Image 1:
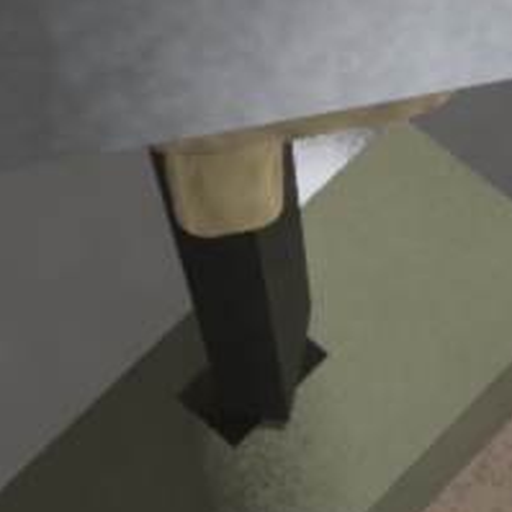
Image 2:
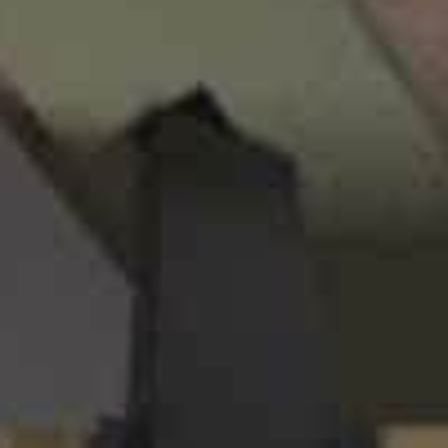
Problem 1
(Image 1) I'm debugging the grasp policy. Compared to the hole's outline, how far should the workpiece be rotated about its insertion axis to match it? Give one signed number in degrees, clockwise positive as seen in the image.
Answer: 32°
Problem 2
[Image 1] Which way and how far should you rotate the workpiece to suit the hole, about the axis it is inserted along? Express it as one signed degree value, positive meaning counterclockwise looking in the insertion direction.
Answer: -32°
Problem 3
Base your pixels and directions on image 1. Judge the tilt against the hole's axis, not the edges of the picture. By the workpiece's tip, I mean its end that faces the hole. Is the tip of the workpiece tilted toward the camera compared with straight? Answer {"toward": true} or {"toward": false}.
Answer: {"toward": false}
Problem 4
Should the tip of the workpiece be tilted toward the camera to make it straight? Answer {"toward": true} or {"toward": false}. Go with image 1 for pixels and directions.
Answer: {"toward": true}
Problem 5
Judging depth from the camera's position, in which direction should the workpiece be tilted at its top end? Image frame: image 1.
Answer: Away from the camera's position
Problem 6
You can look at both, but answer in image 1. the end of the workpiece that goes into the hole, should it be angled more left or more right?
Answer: left
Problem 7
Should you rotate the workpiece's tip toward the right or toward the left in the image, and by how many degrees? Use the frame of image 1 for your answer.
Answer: Toward the left, 3°
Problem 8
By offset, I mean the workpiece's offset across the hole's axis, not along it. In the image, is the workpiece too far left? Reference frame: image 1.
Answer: No
